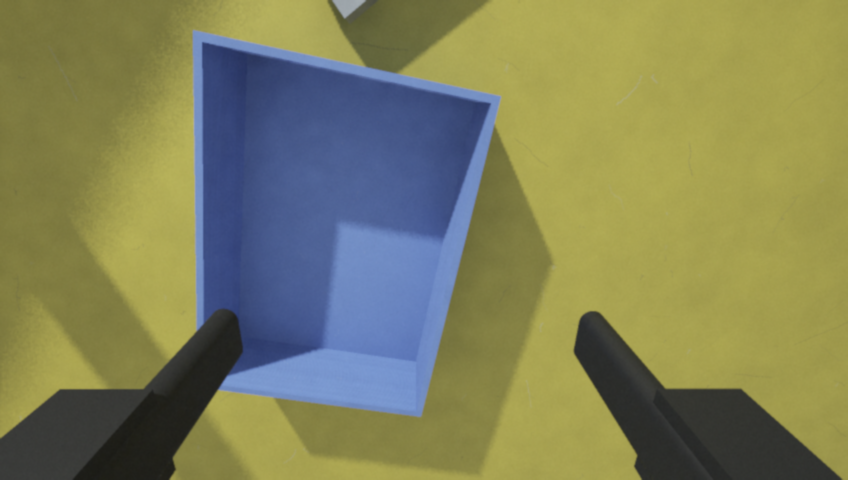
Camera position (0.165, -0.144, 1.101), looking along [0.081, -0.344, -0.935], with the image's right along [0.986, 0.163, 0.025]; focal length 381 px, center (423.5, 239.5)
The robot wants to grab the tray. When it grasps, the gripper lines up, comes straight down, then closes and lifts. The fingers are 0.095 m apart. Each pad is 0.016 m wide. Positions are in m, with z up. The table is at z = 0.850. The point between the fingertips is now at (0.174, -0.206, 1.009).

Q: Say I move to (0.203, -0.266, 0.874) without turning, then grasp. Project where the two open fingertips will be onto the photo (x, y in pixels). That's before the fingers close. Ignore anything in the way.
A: (370, 296) and (511, 297)

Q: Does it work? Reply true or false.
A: true

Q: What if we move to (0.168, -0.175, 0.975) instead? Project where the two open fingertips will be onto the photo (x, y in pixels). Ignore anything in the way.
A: (265, 191) and (546, 196)

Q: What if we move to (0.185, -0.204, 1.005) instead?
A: (285, 324) and (606, 326)
